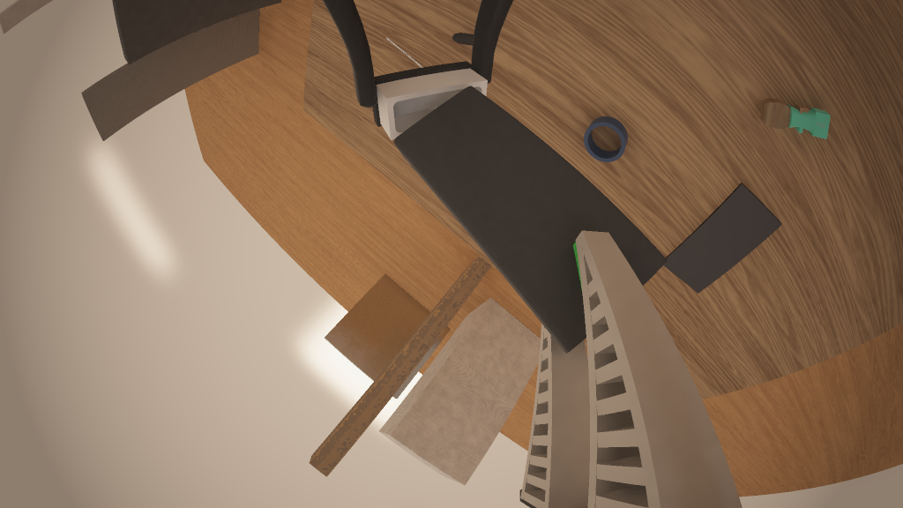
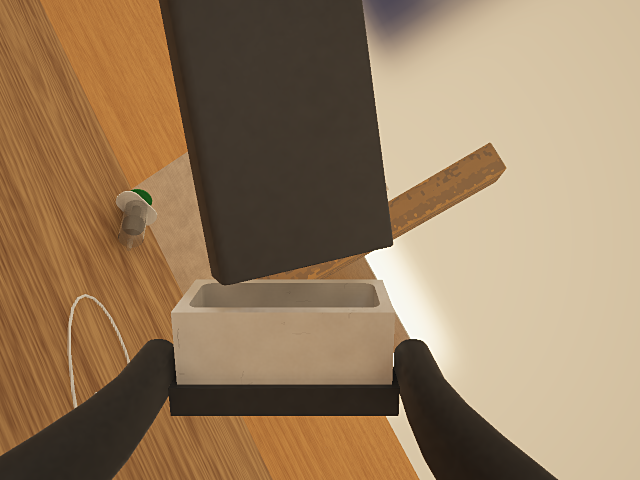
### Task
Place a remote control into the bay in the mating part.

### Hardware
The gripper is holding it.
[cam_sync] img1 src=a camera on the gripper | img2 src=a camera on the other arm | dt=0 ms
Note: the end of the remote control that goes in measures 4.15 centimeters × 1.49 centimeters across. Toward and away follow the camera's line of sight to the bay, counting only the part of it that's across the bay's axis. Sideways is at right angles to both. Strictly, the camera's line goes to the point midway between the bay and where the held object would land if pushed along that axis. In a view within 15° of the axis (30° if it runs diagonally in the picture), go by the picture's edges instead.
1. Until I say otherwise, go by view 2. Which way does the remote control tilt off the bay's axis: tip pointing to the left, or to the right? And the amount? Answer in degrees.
right, 8 degrees
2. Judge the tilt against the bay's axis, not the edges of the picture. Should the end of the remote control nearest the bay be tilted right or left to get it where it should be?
left
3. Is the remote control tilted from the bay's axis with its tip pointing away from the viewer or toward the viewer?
toward
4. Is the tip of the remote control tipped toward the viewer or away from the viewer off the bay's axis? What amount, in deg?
toward, 6 degrees
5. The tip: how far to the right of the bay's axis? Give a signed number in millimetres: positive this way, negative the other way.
+4.3
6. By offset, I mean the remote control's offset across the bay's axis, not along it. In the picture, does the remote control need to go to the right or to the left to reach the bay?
It needs to go to the left.
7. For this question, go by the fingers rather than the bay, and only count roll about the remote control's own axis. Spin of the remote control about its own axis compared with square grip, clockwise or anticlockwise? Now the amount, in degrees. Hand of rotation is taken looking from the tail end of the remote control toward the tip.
anticlockwise, 23 degrees
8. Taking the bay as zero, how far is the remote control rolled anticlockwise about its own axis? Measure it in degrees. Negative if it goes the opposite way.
+23
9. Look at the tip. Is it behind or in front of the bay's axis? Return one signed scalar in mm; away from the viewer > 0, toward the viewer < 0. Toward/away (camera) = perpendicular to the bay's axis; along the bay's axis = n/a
+1.9
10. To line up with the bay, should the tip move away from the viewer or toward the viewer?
toward
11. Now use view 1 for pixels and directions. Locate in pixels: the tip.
[437, 121]
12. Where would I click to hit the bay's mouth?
[439, 108]
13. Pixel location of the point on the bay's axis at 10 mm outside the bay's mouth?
[449, 118]
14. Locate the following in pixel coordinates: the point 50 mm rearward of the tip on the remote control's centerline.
[514, 194]
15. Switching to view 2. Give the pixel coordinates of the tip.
[304, 260]
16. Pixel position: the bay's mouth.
[286, 294]
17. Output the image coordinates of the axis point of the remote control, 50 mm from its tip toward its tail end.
[268, 36]
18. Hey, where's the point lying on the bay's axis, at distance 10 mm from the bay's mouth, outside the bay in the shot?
[285, 253]
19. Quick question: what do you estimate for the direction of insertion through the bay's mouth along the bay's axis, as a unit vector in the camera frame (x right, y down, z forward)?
[0.00, 0.97, 0.25]
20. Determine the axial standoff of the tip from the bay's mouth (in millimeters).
7.7 mm
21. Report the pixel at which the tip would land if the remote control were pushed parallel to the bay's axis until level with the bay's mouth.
[304, 291]
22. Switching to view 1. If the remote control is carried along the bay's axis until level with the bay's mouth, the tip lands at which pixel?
[431, 114]
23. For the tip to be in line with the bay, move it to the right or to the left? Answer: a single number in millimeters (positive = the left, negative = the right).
-4.6
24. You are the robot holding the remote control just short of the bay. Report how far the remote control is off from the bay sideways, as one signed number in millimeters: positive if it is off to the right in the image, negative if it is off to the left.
-4.6 mm
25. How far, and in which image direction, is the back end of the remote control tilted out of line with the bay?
4° to the right
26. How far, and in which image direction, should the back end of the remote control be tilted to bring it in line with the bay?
4° to the left
